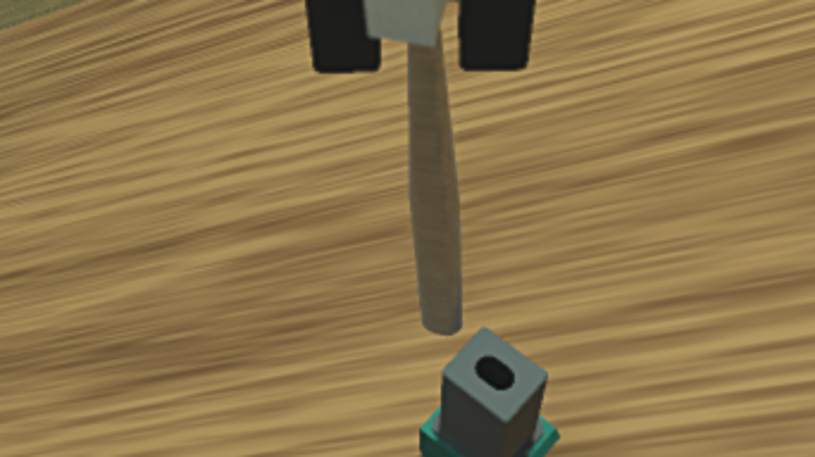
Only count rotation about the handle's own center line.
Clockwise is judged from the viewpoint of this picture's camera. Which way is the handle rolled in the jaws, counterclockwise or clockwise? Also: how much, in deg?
13 deg clockwise
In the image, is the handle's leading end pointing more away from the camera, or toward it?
Away
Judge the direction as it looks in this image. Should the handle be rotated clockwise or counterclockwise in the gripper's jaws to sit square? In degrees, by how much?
13 deg counterclockwise
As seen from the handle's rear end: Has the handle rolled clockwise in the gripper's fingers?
Yes
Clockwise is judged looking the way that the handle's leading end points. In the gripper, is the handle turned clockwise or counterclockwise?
Clockwise
